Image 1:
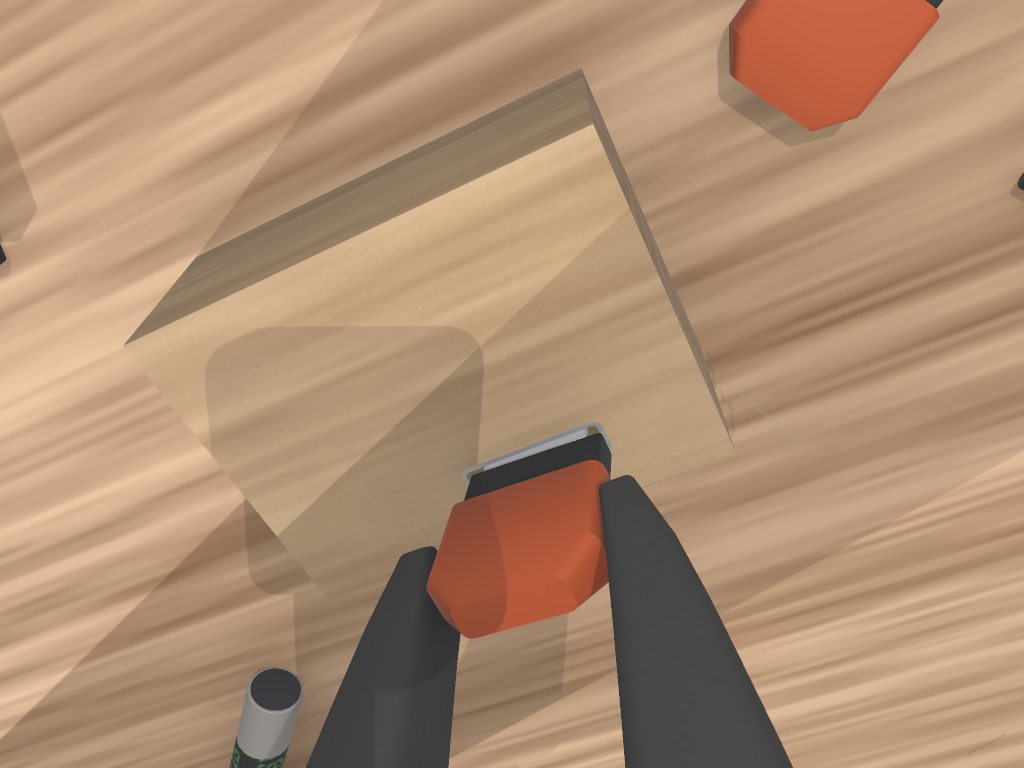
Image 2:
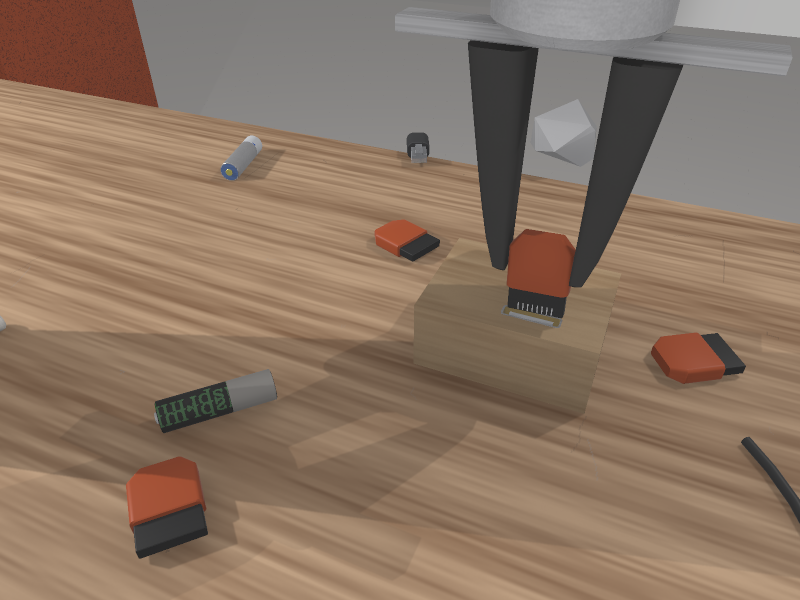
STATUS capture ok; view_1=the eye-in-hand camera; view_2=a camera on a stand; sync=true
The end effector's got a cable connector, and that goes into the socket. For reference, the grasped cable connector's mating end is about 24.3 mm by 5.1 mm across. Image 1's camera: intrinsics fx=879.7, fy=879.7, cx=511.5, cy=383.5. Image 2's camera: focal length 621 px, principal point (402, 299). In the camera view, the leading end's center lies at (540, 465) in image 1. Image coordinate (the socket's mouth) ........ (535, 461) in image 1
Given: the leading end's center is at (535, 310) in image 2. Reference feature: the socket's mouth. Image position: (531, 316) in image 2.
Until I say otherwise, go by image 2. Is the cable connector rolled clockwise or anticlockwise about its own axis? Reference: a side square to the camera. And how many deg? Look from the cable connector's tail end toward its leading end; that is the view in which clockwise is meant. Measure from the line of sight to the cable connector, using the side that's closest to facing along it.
clockwise, 10°

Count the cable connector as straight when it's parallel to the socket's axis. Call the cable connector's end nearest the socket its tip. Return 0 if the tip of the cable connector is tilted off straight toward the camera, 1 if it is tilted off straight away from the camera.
0

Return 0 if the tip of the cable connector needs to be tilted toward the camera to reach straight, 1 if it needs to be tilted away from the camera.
1

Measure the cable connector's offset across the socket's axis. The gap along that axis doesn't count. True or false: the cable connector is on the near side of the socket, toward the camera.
False

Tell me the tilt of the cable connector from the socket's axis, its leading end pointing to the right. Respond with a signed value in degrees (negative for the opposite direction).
2

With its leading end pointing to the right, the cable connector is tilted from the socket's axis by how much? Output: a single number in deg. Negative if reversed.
2
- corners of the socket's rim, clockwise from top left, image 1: (464, 474), (595, 424), (608, 448), (479, 496)
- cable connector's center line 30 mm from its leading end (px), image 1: (518, 579)
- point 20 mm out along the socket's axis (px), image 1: (535, 539)
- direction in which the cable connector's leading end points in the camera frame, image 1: [0.13, -0.45, 0.89]
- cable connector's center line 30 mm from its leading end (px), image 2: (542, 248)
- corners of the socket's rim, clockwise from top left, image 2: (505, 305), (560, 319), (558, 327), (502, 313)
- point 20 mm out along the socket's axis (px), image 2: (537, 279)
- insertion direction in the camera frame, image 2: [0.00, 0.79, 0.61]
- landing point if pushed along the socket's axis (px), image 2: (534, 315)
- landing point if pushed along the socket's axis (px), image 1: (540, 454)
